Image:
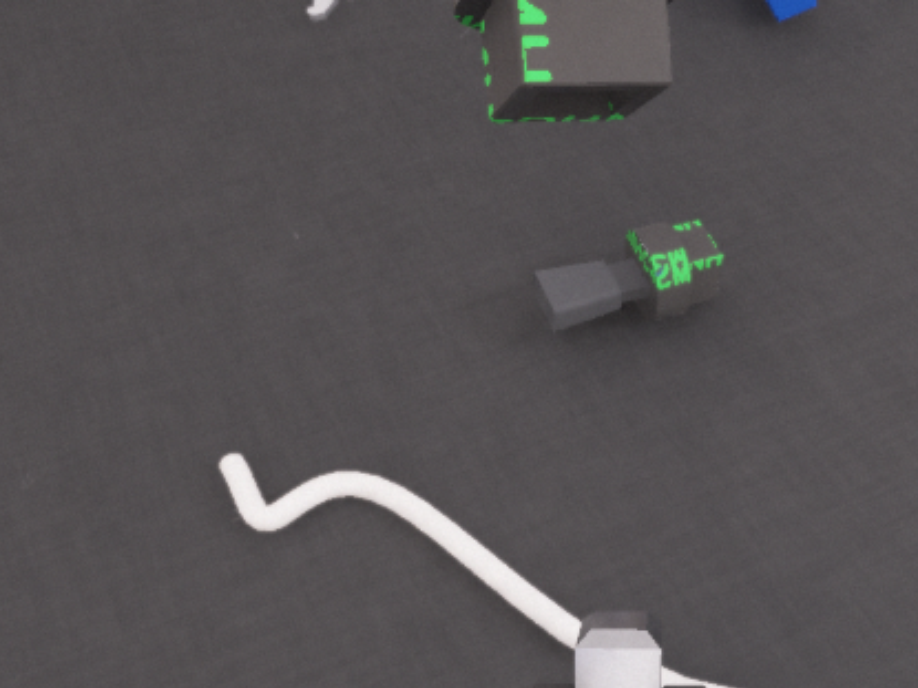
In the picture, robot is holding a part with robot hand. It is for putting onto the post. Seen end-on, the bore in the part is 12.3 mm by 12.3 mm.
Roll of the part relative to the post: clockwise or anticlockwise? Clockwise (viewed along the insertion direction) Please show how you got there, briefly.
Across its leading end, its midline runs from (503, 106) to (648, 103)
Matched to the post, that would run from (502, 112) to (653, 96)
So it's rolled about 22° anticlockwise
So: anticlockwise

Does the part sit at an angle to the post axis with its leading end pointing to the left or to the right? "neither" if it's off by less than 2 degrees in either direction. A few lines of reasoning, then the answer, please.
Leading end at (577, 104)
10 mm back along its center line: (569, 13)
If it were straight, that would be at (576, 11)
The difference has a component of 6.7 px to the left
At about 8.71 px/mm, that's 6.7 / 8.71 = 0.8 mm
Its rear end leans asin(0.8 / 10) = 5° that way, so its leading end points to the right
So: right

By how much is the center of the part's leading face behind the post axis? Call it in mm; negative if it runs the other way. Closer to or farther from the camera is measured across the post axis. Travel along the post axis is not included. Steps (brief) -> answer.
Leading end at (577, 104), post at (619, 620)
Gap along the axis ≈ 65.5 mm
Pushed straight on, it lands at (582, 633)
Its miss has a component of 13.3 px toward the viewer
Scale that way ≈ 2.52 px/mm
Offset = 13.3 / 2.52 = 5.3 mm
So: -5.3

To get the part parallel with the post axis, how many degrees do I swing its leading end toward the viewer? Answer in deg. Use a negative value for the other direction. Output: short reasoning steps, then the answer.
Leading end at (577, 104)
10 mm back along its center line: (569, 13)
If it were straight, that would be at (576, 11)
The difference has a component of 1.5 px away from the viewer
At about 1.97 px/mm, that's 1.5 / 1.97 = 0.8 mm
Its rear end leans asin(0.8 / 10) = 5° that way, so its leading end points toward the viewer
So: -5

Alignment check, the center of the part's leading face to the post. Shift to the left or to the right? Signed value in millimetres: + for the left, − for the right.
-5.0

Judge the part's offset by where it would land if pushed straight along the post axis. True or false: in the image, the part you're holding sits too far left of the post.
True

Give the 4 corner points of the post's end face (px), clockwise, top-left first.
(594, 611), (647, 612), (646, 630), (590, 629)

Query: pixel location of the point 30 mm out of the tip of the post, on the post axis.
(619, 401)

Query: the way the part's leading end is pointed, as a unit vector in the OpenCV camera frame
[0.08, 0.98, 0.17]

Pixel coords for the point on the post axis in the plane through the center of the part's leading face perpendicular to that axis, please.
(619, 110)
